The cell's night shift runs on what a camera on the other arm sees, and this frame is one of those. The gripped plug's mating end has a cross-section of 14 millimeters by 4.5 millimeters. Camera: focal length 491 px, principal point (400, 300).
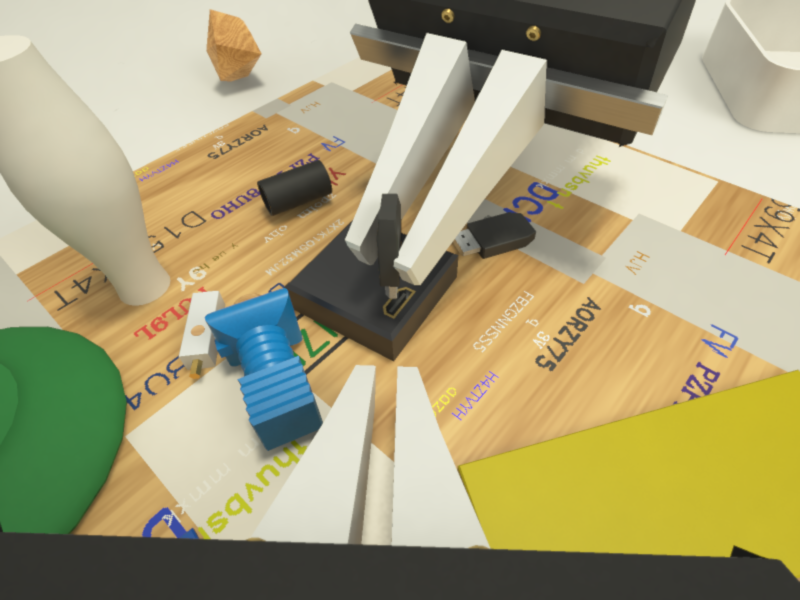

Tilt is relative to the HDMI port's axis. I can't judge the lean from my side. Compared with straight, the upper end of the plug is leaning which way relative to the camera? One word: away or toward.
away

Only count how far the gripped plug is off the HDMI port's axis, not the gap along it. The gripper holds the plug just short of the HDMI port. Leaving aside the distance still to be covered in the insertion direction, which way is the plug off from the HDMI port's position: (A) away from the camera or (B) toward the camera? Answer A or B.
A

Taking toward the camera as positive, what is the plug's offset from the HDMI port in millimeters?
-1.3 mm

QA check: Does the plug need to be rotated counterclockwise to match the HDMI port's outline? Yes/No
No

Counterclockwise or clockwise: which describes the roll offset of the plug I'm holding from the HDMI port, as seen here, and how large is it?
Counterclockwise, 30°.

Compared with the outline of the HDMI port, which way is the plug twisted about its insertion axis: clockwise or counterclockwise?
It's twisted counterclockwise.

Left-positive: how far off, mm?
1.8 mm
